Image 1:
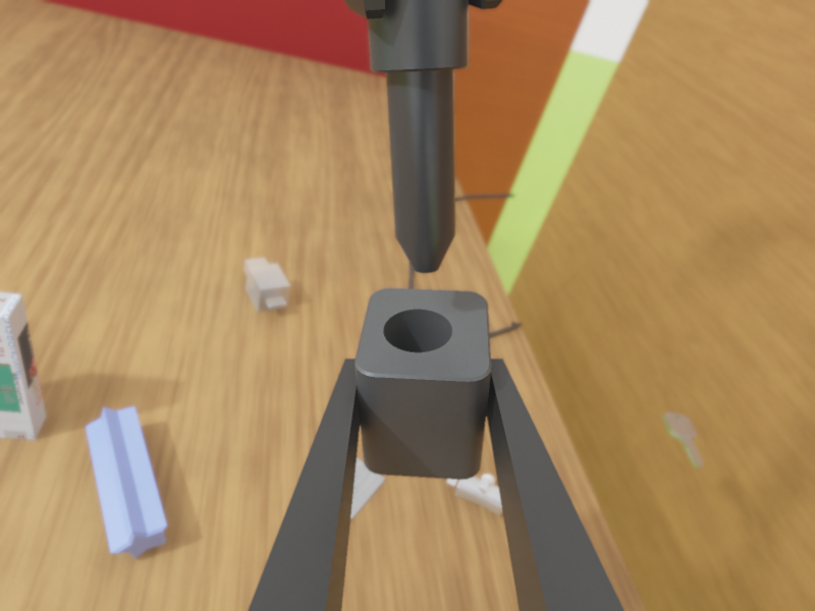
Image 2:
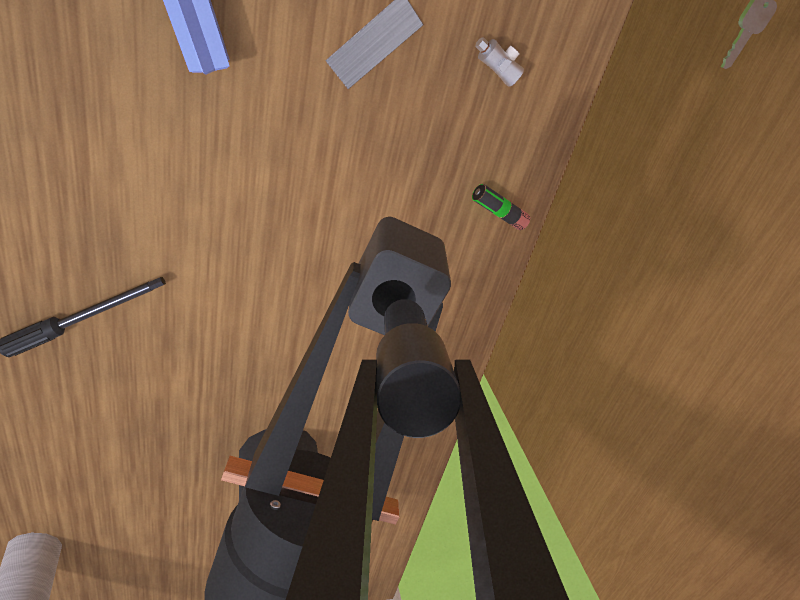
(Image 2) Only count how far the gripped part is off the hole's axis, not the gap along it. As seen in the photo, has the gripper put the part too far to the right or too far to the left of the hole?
It has put it too far to the right.
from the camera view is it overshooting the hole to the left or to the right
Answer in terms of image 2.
to the right
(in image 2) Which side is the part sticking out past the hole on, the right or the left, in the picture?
right
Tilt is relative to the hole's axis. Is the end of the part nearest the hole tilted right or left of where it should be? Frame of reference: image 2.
left
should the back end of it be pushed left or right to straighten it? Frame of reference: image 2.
left
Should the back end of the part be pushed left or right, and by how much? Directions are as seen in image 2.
Left, 3°
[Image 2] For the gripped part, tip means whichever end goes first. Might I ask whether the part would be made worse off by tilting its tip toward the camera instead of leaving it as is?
No
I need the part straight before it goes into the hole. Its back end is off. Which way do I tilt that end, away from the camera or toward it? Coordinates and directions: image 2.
Away from the camera.
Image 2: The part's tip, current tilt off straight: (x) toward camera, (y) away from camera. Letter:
y
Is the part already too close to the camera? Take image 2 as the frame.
Yes
